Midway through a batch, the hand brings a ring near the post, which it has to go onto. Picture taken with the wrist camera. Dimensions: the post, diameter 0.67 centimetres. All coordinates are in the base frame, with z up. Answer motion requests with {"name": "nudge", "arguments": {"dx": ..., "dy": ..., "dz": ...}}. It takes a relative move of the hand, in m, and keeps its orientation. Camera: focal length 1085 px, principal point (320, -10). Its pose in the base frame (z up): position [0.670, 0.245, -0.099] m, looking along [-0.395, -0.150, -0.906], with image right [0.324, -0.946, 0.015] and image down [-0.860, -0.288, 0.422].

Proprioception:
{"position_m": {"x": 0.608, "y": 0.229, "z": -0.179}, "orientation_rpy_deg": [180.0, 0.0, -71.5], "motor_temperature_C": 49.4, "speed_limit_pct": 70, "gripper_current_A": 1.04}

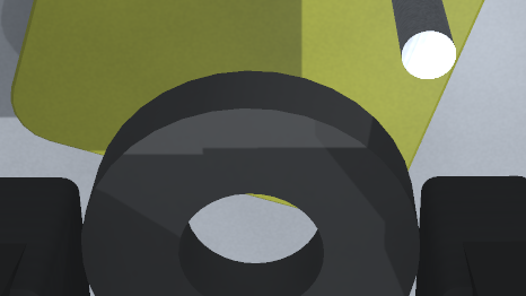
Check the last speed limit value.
70%
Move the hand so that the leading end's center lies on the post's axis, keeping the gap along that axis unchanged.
{"name": "nudge", "arguments": {"dx": 0.006, "dy": -0.019, "dz": 0.000}}
